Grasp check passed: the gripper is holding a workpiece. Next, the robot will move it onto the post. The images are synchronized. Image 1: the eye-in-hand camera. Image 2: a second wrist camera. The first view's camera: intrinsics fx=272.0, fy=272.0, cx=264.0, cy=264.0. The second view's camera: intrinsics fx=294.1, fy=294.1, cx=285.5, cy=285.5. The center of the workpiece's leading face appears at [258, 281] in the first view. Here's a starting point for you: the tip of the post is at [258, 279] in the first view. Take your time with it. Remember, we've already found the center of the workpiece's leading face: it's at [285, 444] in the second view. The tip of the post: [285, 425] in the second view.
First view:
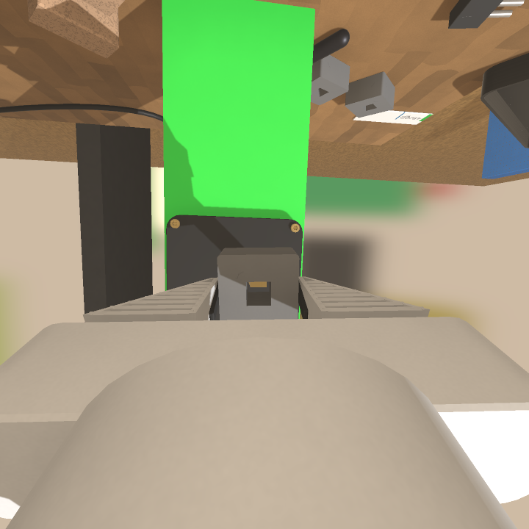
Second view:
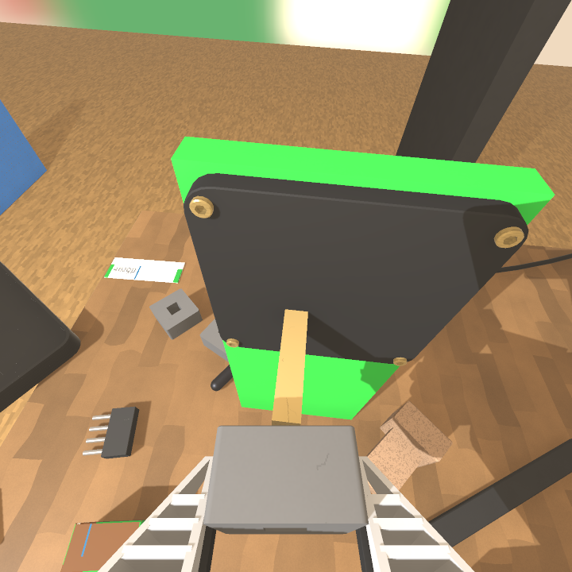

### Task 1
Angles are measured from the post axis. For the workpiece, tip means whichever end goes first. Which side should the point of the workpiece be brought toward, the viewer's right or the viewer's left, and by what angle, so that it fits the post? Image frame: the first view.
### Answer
The viewer's left, 5.6°

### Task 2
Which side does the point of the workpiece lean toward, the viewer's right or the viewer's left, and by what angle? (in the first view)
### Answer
The viewer's right, 5.6°

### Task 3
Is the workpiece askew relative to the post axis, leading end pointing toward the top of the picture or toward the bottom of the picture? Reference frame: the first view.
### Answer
up

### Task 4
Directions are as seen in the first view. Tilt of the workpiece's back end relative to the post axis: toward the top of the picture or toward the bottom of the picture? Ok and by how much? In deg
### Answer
down, 5.5°

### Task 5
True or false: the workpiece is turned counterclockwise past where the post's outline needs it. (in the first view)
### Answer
True

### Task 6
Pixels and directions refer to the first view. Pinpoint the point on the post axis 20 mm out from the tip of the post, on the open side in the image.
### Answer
[263, 287]

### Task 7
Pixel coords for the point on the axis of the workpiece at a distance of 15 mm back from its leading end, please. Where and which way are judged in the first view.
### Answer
[258, 291]

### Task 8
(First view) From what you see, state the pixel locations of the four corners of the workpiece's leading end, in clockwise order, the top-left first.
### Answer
[222, 247], [293, 247], [292, 313], [225, 314]

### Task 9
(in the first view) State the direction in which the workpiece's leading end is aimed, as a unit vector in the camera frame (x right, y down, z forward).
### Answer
[-0.02, -0.22, 0.98]

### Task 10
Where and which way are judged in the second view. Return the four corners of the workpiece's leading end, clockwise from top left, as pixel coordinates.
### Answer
[216, 424], [355, 424], [337, 459], [234, 459]

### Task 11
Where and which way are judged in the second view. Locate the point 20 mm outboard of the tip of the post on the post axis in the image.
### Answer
[277, 510]

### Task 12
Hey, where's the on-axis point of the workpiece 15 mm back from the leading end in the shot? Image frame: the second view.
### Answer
[285, 511]

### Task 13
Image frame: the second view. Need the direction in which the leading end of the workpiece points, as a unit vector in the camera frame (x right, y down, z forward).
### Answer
[0.00, -0.73, 0.68]

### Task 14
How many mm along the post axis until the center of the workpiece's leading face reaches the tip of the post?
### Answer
5.1 mm

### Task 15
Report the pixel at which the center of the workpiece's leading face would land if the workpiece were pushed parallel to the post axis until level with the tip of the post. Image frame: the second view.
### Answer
[287, 425]

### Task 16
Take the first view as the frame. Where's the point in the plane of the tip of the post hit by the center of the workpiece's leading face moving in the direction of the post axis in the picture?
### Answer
[257, 279]

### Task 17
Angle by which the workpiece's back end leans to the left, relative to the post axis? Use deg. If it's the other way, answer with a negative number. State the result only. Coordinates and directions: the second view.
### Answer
-5.6
